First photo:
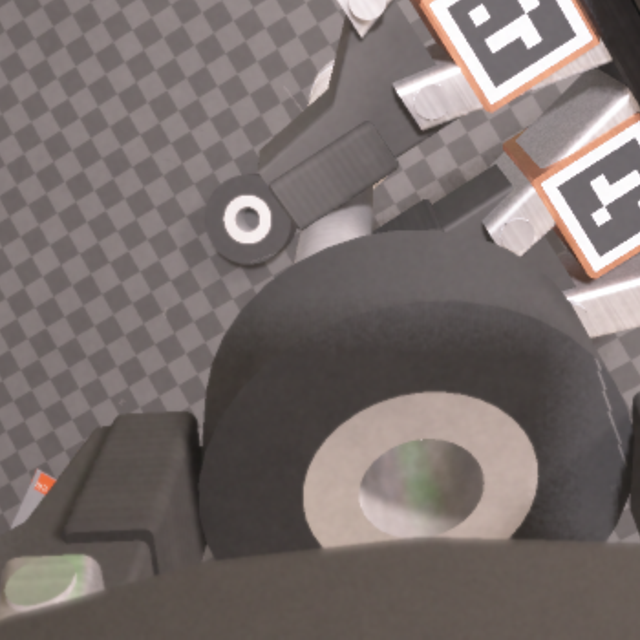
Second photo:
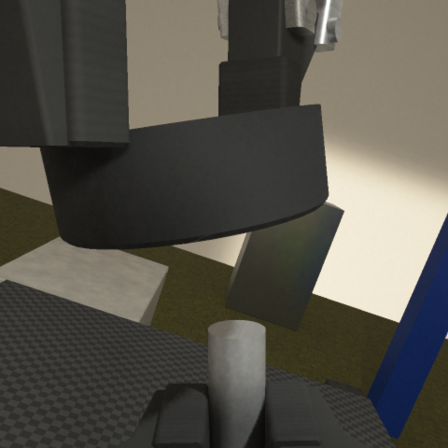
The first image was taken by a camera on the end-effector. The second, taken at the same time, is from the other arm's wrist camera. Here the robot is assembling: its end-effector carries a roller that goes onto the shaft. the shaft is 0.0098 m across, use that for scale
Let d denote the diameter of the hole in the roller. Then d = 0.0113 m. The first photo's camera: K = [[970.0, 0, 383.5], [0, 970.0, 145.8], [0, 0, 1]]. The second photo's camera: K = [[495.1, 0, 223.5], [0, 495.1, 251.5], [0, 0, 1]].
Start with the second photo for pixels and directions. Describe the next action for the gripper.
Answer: Swing the roller's rear end 8° right and 3° farther from the camera, pivoting on its leading end. Shift the roller 6.3 mm right and 5.8 mm farther from the camera. Then slide it straight on.
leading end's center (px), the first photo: (401, 397)
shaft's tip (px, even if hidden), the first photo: (329, 290)
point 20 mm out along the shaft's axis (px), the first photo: (319, 380)
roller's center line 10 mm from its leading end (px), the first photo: (416, 464)
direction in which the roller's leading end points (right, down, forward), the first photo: [-0.12, -0.39, 0.91]
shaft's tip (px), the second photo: (236, 329)
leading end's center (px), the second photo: (196, 215)
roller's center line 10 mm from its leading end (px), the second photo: (185, 148)
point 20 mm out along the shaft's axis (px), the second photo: (236, 211)
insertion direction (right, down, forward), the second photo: [0.01, 0.98, 0.18]
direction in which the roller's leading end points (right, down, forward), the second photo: [0.14, 0.96, 0.24]
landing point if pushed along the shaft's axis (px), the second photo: (198, 342)
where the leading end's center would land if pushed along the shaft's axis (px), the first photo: (398, 305)

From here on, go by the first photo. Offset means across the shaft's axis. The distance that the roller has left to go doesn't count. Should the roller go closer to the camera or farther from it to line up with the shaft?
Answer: Closer

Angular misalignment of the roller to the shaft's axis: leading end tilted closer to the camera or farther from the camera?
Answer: closer

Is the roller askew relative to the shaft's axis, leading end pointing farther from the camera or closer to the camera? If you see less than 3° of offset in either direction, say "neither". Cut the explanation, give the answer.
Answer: closer

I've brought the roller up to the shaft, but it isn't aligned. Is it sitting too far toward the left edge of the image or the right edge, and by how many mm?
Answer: The right edge, 8.4 mm

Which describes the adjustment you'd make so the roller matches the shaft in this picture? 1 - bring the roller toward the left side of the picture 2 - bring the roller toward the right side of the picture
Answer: 1
